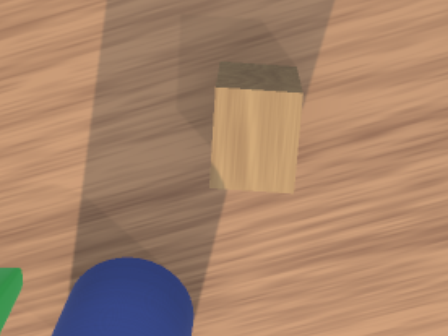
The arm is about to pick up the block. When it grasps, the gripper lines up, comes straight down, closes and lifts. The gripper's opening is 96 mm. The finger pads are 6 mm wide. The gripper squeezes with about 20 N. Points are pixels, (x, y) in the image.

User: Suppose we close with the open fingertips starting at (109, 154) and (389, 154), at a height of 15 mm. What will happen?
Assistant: It's held firmly, and lifts cleanly.
